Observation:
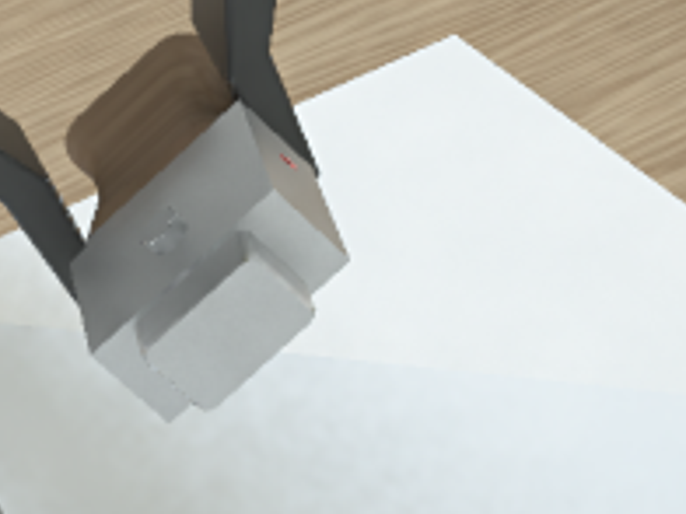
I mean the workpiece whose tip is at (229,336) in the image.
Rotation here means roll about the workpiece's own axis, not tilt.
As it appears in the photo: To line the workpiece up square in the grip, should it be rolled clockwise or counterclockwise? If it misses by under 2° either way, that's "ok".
clockwise
